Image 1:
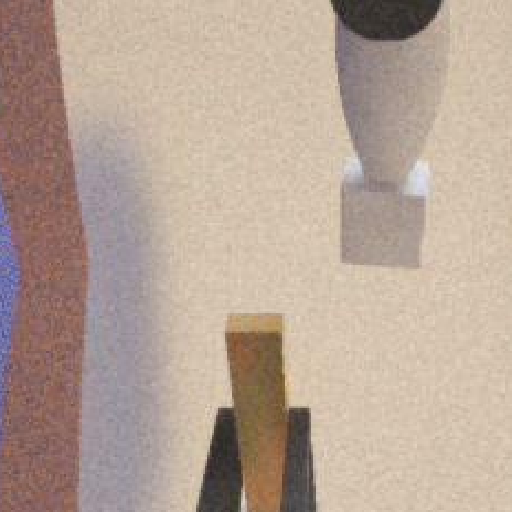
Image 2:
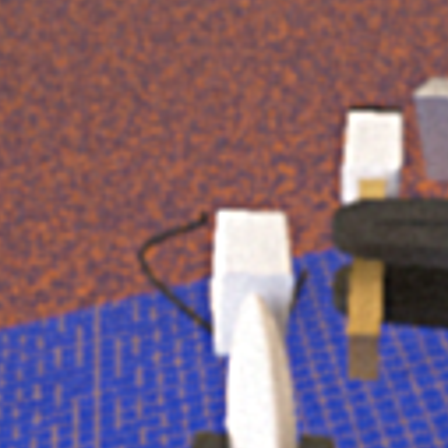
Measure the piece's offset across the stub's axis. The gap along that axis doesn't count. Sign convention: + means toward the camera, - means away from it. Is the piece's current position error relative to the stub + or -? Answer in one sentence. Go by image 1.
The error is -.
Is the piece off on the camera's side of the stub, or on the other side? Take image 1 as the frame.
the other side
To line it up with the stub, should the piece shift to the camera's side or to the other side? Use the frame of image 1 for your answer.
the camera's side
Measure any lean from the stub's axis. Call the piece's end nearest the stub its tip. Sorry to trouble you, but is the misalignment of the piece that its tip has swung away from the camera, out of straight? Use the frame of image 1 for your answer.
Yes
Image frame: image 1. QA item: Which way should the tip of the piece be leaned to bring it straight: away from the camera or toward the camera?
The tip should be leaned 8.3° toward the camera.
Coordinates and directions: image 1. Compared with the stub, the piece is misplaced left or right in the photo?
Right
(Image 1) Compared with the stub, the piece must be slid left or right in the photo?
Left
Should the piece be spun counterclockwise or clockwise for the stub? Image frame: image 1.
Counterclockwise
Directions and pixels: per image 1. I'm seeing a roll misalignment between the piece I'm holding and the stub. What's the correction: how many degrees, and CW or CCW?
6.7° CCW
